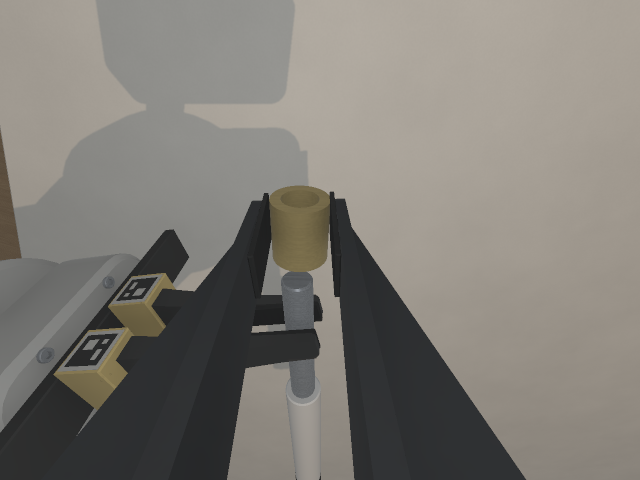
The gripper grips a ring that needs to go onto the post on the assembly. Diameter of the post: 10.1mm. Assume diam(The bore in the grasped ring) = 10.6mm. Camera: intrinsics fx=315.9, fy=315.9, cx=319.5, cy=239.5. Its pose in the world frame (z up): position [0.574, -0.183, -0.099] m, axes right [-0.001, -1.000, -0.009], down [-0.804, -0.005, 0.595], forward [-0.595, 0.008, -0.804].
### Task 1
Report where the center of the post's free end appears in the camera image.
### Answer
(296, 279)
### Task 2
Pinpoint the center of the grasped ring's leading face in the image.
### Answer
(300, 255)
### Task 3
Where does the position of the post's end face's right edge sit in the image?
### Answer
(310, 278)
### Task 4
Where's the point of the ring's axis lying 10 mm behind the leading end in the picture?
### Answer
(300, 227)
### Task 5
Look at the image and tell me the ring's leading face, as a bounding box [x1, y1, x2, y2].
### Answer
[272, 240, 327, 272]
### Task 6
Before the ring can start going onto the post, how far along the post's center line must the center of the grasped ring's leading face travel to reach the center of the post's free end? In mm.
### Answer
7.0 mm
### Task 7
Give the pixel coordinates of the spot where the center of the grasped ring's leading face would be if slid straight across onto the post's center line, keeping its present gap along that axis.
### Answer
(295, 261)
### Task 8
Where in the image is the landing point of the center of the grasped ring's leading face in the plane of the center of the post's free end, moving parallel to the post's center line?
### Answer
(300, 272)
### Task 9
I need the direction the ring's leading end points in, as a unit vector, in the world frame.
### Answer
[-1.00, 0.04, 0.04]
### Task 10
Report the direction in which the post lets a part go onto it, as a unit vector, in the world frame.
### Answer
[-1.00, 0.00, 0.02]
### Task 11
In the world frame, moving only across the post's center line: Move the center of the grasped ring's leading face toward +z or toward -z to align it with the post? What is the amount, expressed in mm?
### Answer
3.1 mm +z
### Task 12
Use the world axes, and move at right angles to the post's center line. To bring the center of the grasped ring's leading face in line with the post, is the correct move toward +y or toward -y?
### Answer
+y
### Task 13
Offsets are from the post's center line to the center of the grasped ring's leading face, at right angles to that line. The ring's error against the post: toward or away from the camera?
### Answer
Away
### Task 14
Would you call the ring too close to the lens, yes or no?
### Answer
No
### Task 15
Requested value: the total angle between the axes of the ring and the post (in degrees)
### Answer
2
